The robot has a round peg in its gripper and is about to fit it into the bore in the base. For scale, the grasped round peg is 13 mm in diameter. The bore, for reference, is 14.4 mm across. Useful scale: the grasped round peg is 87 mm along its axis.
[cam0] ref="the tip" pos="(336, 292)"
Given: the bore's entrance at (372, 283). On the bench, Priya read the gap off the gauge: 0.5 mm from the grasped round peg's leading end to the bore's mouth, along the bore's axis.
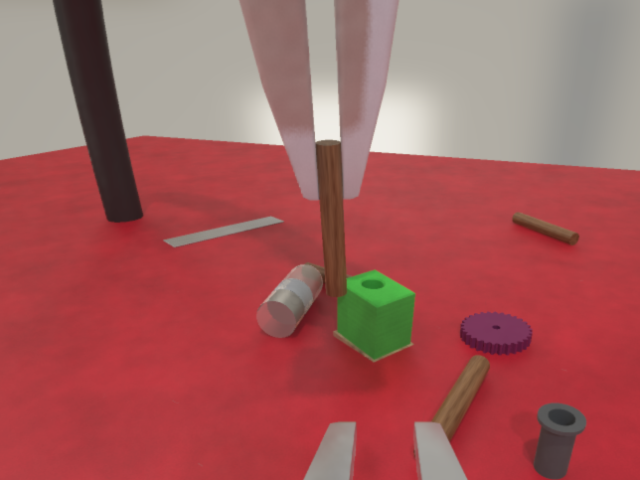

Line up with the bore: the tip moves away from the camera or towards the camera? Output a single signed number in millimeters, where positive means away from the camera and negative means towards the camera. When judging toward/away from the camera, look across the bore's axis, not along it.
+14.5

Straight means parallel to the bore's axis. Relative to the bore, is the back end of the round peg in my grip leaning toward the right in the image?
No

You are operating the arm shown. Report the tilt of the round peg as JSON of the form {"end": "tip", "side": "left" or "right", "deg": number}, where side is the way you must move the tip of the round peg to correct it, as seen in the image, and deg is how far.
{"end": "tip", "side": "left", "deg": 3}

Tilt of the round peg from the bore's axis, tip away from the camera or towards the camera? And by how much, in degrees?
0°

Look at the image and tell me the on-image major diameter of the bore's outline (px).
22 px

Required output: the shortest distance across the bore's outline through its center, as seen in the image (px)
10 px

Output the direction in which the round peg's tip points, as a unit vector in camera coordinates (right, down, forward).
[0.00, 0.82, 0.57]

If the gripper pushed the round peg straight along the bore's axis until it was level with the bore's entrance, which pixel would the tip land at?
(336, 292)

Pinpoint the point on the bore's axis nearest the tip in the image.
(372, 282)

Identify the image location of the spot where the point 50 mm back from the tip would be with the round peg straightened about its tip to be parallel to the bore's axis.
(336, 212)

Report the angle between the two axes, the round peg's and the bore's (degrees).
3°
